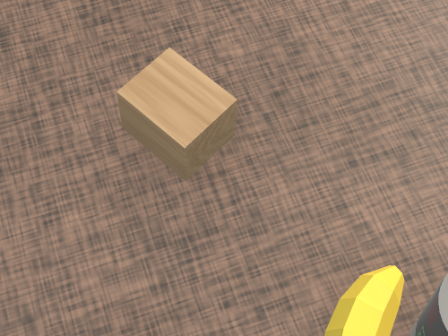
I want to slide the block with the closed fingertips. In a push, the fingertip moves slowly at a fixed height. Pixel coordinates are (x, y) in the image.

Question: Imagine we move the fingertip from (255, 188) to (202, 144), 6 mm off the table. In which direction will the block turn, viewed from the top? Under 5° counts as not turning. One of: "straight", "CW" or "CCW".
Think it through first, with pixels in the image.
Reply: In the image, it goes mostly left.
The center of mass is at (177, 113). Projected to the push's height, it's at (178, 125).
The push's line passes through the center of mass.
Pushing left, through the center of mass, slides it with almost no turn.
Answer: straight
